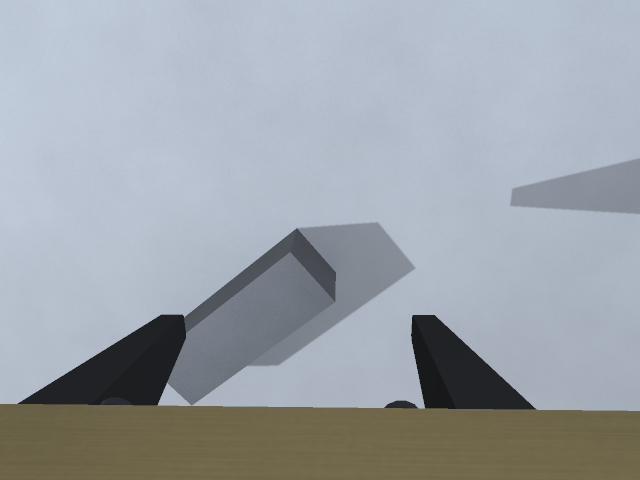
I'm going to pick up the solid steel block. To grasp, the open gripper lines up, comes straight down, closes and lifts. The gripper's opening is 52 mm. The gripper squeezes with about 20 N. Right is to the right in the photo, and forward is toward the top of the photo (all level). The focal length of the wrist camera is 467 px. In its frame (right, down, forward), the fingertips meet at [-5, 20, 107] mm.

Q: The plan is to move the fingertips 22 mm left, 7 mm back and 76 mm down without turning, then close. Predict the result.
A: It slips out as the fingers close.
